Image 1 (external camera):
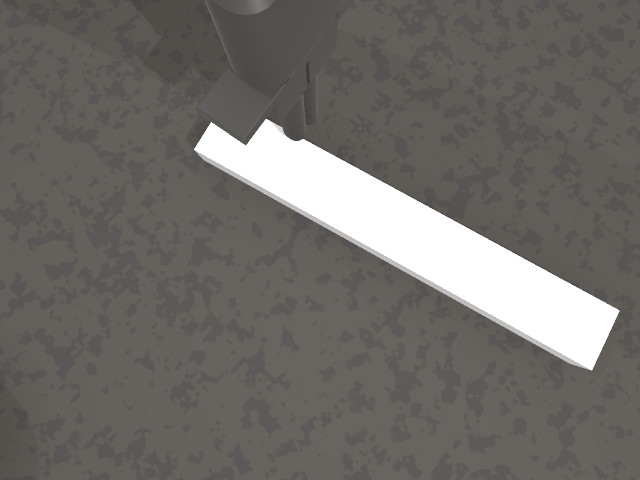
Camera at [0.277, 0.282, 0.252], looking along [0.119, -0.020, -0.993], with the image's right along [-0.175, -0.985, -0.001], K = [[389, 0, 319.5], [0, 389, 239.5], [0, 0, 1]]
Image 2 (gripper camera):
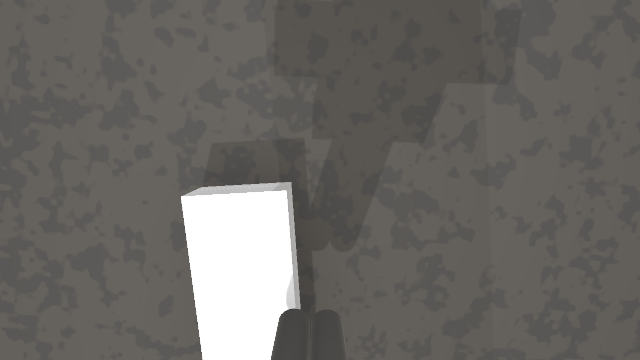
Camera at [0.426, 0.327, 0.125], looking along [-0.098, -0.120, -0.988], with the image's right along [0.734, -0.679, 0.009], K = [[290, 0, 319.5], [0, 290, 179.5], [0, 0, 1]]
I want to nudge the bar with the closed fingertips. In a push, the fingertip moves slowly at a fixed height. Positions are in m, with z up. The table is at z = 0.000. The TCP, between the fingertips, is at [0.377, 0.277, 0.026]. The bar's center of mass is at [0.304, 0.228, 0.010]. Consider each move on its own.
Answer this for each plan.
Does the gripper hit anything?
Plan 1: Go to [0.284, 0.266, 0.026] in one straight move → No.
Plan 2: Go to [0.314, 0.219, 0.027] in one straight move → No.
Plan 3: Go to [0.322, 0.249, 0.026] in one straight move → No.
